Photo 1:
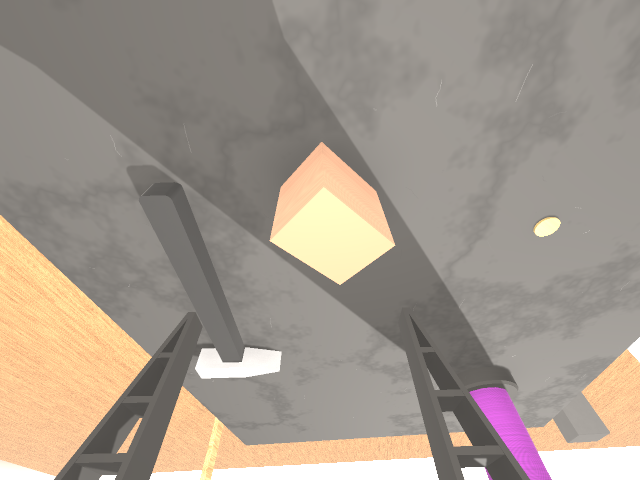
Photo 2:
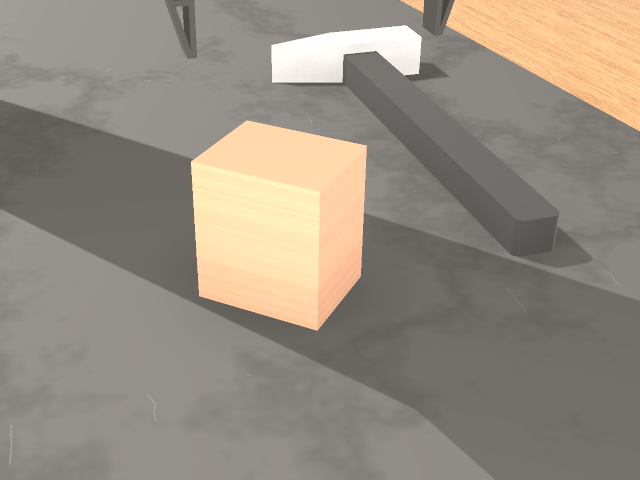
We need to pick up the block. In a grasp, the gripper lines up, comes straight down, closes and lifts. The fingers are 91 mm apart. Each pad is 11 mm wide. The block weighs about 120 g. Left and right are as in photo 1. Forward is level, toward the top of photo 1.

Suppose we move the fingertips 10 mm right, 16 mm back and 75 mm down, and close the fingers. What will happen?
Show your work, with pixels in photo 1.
Open fingertips: (254, 241) and (384, 239)
Their height above the table: 23 mm
Way in: clear.
The fingers overlap it by 37 mm from their tips.
They meet a corner or a slope.
That's too steep for friction to hold.
Answer: It slips out as the fingers close.

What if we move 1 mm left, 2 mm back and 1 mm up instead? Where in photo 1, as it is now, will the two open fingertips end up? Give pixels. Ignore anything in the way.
(196, 323) and (397, 319)

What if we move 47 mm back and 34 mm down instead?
(236, 317) and (374, 314)

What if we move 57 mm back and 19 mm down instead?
(234, 347) and (376, 344)
